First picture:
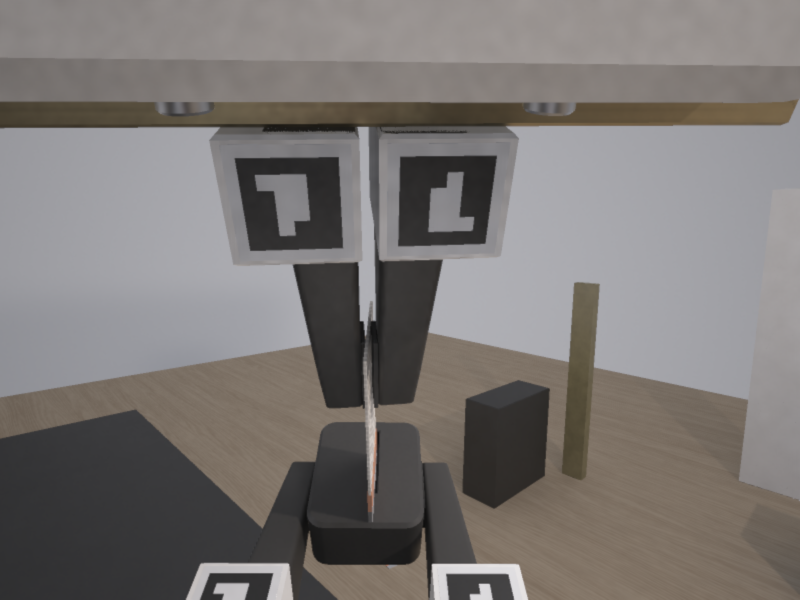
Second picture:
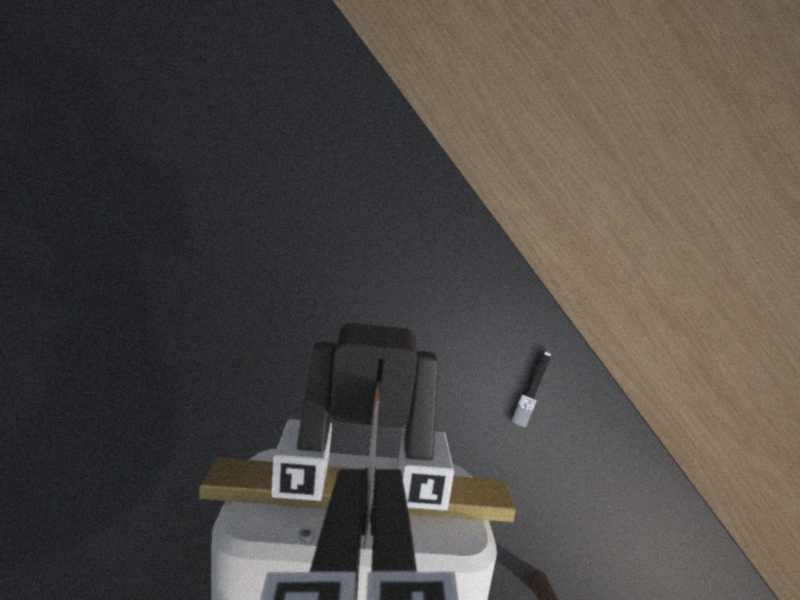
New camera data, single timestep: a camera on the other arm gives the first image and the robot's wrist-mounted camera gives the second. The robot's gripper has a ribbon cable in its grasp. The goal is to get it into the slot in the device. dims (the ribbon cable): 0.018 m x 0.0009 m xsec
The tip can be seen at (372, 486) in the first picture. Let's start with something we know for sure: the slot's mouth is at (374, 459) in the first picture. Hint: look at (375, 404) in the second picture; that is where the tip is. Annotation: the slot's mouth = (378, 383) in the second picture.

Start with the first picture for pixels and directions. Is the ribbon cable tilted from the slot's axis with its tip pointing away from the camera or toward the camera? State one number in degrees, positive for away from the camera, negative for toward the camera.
1

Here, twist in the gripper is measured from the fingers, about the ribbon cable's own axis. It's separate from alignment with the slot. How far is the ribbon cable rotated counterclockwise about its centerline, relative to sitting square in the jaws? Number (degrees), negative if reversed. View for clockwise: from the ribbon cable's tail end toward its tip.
-7

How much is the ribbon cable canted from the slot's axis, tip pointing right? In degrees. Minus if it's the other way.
0

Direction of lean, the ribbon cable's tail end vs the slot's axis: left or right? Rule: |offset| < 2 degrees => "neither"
neither

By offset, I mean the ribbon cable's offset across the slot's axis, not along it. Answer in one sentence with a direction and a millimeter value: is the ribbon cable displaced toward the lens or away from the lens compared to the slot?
It is displaced 8.0 mm toward the lens.

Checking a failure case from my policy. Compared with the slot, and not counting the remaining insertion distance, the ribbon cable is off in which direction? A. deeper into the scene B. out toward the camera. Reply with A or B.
B
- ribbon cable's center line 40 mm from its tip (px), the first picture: (369, 358)
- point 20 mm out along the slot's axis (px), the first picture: (374, 402)
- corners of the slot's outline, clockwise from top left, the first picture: (372, 430), (379, 430), (376, 492), (369, 492)
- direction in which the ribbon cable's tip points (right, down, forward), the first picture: [-0.01, 0.83, 0.56]
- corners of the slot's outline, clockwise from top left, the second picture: (378, 358), (383, 359), (378, 407), (372, 406)
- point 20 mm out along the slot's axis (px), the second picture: (376, 422)
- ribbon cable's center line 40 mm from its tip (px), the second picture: (369, 500)
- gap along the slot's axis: 0.3 mm
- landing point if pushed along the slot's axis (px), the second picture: (375, 403)
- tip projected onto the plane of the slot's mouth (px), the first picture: (372, 487)

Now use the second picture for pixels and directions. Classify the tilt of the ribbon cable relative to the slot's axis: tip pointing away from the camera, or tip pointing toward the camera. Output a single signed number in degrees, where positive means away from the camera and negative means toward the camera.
-1

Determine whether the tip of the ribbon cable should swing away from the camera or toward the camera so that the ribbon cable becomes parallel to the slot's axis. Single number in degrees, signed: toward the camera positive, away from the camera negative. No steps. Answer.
-1
